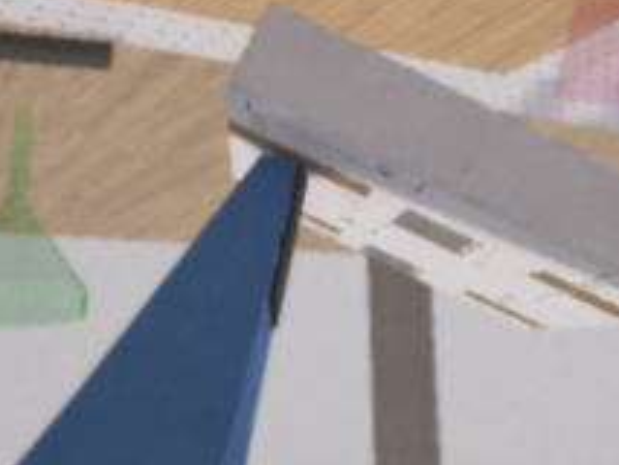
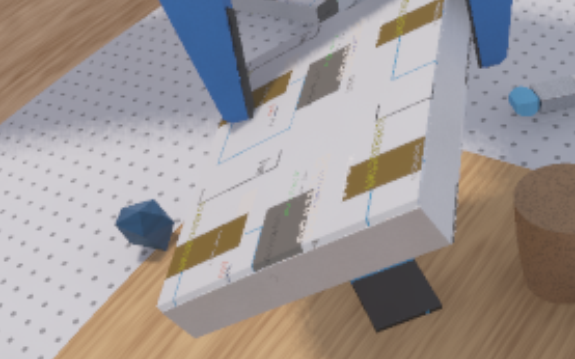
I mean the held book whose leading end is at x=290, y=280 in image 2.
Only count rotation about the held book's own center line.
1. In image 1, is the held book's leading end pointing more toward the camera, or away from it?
Away
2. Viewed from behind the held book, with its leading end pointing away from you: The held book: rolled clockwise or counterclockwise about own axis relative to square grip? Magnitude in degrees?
21° clockwise
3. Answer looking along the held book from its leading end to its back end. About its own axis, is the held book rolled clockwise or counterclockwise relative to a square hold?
Counterclockwise
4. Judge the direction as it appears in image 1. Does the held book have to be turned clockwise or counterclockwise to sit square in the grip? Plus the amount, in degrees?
21° counterclockwise
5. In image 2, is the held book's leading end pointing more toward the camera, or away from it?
Toward
